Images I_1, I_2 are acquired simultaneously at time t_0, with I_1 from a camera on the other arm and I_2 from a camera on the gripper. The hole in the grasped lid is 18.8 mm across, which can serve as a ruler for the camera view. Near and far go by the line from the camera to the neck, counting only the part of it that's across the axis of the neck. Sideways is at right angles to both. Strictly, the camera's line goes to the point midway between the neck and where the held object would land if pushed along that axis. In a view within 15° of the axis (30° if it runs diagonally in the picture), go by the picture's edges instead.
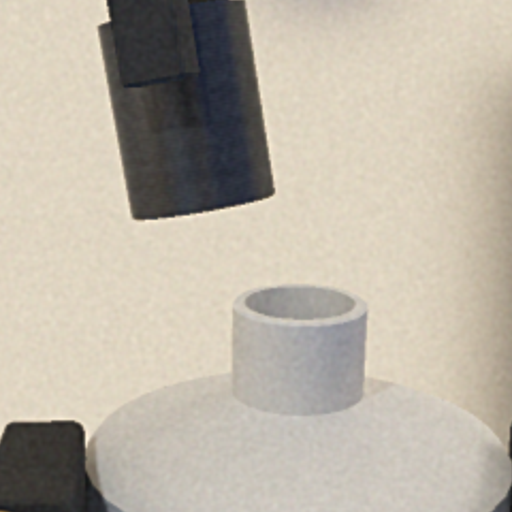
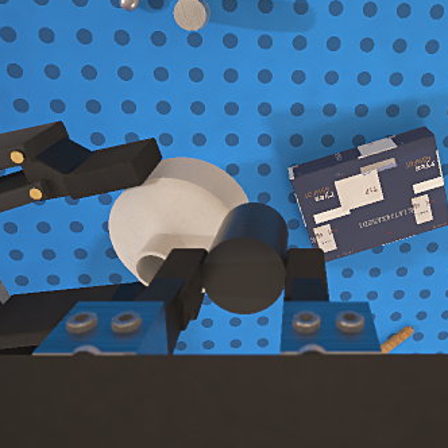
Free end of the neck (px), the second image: (154, 271)
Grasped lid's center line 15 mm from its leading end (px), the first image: (187, 109)
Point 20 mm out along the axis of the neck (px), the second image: (129, 310)
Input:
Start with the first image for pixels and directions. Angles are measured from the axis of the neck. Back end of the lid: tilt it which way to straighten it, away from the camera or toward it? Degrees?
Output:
Toward the camera, 8°
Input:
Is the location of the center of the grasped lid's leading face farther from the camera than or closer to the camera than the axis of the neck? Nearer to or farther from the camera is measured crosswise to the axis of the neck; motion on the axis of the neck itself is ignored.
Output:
Farther
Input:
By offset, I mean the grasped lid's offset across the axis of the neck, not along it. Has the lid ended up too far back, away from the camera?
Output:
Yes
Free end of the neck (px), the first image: (299, 302)
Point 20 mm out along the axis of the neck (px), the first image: (304, 141)
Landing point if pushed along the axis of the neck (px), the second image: (255, 230)
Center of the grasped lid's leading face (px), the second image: (254, 234)
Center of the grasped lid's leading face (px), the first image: (203, 206)
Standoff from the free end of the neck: 2.6 mm
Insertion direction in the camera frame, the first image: [0.01, 0.93, 0.36]
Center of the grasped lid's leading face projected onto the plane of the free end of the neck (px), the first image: (203, 223)
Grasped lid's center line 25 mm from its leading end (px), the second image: (245, 269)
